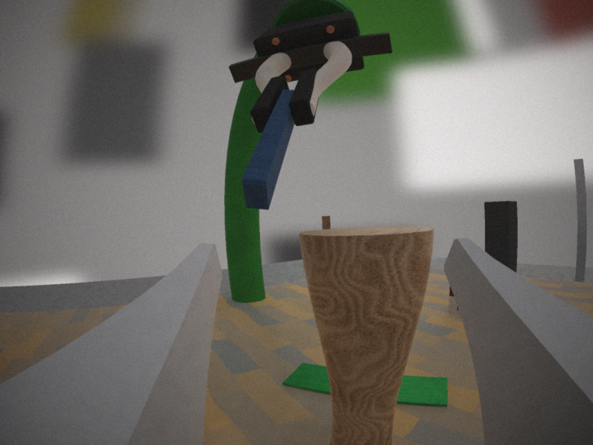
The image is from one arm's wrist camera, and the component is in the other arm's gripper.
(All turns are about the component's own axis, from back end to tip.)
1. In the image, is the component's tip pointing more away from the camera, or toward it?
toward

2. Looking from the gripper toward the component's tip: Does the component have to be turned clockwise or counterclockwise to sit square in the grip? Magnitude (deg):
clockwise, 15°

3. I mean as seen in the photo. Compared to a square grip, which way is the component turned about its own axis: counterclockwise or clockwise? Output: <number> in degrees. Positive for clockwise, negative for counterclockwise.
15

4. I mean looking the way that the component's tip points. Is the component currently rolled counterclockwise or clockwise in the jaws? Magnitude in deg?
counterclockwise, 15°

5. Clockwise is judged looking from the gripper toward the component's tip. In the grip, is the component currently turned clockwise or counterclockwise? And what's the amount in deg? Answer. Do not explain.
counterclockwise, 15°
